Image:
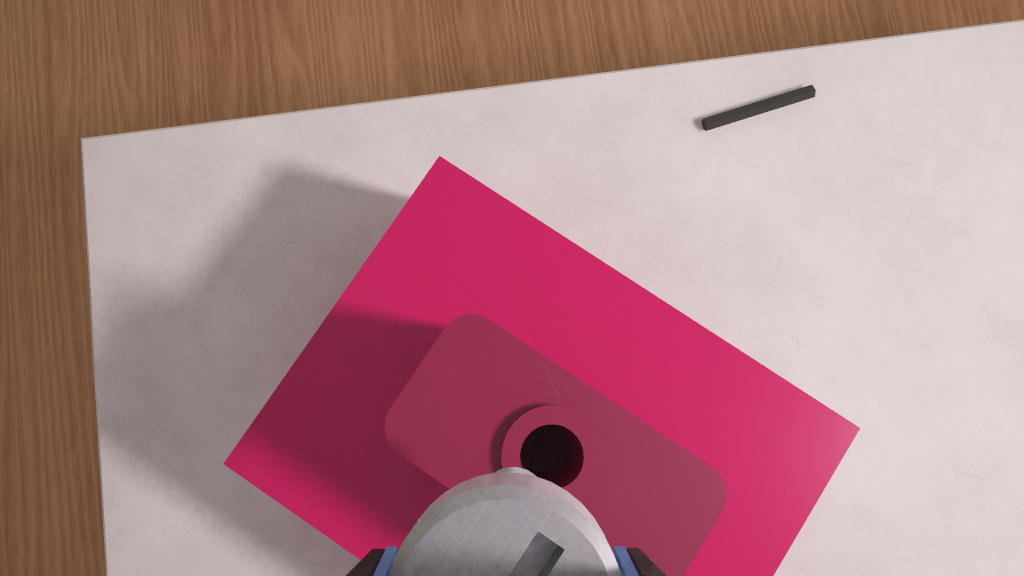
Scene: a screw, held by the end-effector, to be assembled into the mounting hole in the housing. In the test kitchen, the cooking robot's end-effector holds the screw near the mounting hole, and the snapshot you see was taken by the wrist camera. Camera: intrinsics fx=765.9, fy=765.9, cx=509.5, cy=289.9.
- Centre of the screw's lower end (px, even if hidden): [513, 500]
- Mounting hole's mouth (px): [551, 456]
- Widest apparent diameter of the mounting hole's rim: 65 px
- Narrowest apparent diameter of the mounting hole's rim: 63 px
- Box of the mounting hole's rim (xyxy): [520, 424, 583, 489]
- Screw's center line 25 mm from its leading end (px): [511, 518]
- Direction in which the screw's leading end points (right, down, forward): [0.02, 0.10, 0.99]
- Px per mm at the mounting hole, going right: 3.1
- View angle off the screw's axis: 10°
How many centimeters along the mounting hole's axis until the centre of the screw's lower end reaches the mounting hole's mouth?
Unclear when looking along the axis: probably 2.40 to 5.10 cm. A side view would help.
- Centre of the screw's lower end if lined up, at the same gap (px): [558, 465]
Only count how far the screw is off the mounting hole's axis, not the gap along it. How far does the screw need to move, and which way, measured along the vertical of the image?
9.9 mm toward the top
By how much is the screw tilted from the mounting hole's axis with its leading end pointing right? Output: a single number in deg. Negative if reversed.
1
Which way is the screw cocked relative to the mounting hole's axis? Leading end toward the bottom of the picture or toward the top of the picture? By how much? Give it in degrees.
2° up
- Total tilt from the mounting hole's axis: 3°
